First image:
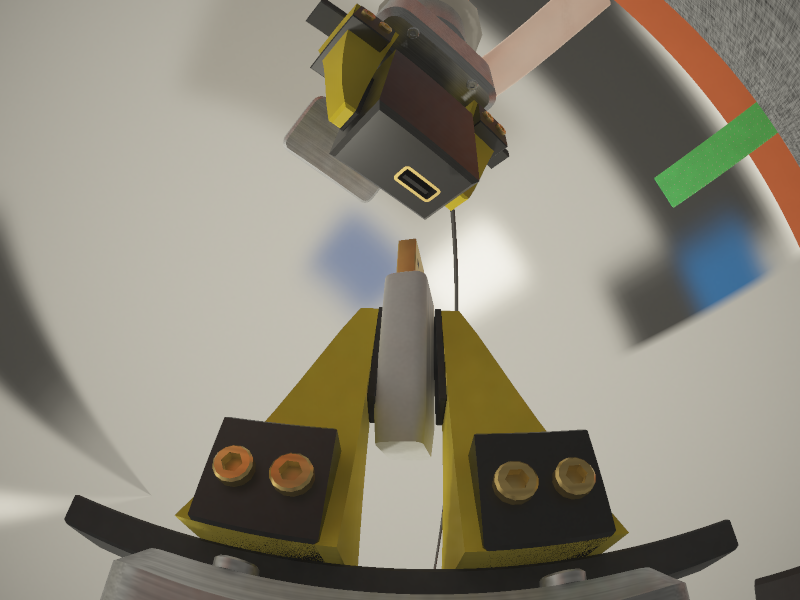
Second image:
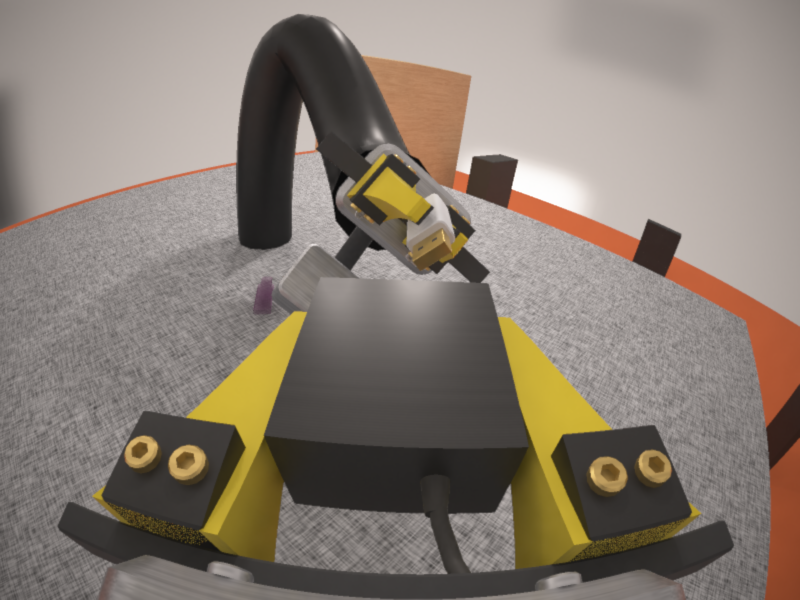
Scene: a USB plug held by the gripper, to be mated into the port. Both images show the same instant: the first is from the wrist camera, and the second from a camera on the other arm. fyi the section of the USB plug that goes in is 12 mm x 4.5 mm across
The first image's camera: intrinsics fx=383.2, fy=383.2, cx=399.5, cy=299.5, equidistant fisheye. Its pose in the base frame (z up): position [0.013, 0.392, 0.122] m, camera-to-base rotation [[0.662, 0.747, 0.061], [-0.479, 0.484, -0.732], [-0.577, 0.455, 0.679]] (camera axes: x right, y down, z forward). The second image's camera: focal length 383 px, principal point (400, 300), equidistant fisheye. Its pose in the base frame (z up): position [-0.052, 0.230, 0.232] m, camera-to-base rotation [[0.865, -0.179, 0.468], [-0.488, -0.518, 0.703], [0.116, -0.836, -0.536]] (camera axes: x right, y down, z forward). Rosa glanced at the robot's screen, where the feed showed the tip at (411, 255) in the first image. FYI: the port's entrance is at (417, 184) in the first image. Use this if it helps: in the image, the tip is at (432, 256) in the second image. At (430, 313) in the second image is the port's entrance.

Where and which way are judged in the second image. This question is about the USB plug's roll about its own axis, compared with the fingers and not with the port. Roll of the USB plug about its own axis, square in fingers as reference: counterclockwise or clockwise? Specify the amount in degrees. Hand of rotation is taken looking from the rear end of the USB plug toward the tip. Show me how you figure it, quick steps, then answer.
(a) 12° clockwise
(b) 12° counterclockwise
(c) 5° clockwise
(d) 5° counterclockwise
Across its tip, its midline runs from (416, 266) to (448, 246)
Square in the fingers, that would run from (418, 269) to (446, 243)
So it's rolled about 12° counterclockwise
Answer: b

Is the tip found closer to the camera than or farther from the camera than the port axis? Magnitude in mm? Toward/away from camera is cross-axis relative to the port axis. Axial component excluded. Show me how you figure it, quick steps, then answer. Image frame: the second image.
The second image: tip at (432, 256), port at (430, 313)
The first image: tip at (411, 255), port at (417, 184)
Let g be the gap along the axis, d the offset away from the second image's camera, and s the offset to the right in the second image
s ≈ 1.4 mm
In the second image it looks 17.2 mm out along the axis: 0.6 g - 0.8 d + 0.01 s = 17.2
In the first image it looks 0.3 mm across the axis (right is positive): 0.7 d + 0.71 s = 0.3
Solving: g = 27.3 mm, d = -1.0 mm
Answer: 1.0 mm closer

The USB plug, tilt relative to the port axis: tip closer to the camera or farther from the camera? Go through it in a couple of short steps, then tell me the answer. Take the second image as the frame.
Tip at (432, 256)
30 mm back along its center line: (429, 224)
If it were straight, that would be at (429, 218)
The difference has a component of 5.5 px farther from the camera
At about 2.43 px/mm, that's 5.5 / 2.43 = 2.3 mm
Its rear end leans asin(2.3 / 30) = 4° that way, so its tip points closer to the camera
Answer: Closer

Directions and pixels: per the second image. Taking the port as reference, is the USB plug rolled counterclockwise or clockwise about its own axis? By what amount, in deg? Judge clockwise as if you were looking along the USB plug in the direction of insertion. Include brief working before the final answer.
Across its tip, its midline runs from (416, 266) to (448, 246)
Matched to the port, that would run from (412, 255) to (451, 257)
So it's rolled about 37° clockwise
Answer: 37° clockwise

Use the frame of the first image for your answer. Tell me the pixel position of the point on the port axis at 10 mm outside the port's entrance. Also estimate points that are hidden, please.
(415, 206)

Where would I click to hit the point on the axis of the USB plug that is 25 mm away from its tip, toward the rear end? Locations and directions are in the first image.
(408, 338)

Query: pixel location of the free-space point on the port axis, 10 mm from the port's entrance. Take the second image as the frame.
(429, 290)

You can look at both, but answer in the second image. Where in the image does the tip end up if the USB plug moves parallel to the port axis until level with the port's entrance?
(435, 309)

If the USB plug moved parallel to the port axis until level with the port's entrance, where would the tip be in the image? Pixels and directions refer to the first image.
(418, 189)
